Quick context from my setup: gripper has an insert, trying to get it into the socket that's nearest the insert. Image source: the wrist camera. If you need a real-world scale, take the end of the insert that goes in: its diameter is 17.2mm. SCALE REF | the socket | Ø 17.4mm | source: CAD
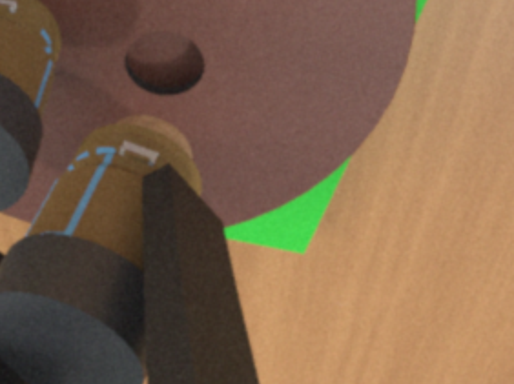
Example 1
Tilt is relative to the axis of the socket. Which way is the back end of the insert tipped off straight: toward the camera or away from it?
The back end is tipped away from the camera.
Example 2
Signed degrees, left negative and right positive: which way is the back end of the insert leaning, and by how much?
-11.1°
